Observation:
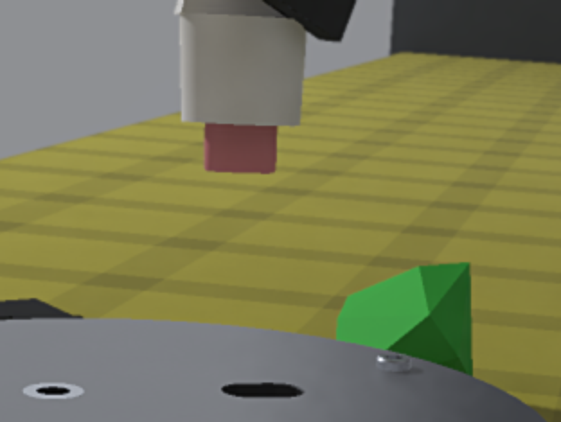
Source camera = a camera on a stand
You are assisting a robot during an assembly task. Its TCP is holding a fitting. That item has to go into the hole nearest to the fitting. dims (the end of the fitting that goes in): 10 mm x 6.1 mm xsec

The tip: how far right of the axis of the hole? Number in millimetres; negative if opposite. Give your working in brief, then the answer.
Tip at [239, 171], hole at [263, 390]
Gap along the axis ≈ 30.2 mm
Pushed straight in, it lands at [232, 383]
Its miss has a component of 31.2 px left
Scale that way ≈ 7.06 px/mm
Offset = 31.2 / 7.06 = 4.4 mm
So: -4.4
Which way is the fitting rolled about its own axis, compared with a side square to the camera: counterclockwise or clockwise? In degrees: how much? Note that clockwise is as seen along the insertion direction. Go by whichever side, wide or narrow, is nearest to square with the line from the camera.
9 degrees counterclockwise
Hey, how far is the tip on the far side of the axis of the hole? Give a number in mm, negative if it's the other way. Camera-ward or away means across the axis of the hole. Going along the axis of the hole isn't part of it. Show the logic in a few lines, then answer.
Tip at [239, 171], hole at [263, 390]
Gap along the axis ≈ 30.2 mm
Pushed straight in, it lands at [232, 383]
Its miss has a component of 5.7 px away from the camera
Scale that way ≈ 1.82 px/mm
Offset = 5.7 / 1.82 = 3.1 mm
So: 3.1
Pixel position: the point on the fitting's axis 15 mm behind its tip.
[242, 60]
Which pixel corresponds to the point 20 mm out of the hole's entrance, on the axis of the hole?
[269, 250]
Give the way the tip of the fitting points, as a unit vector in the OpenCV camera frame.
[-0.05, 0.98, 0.22]
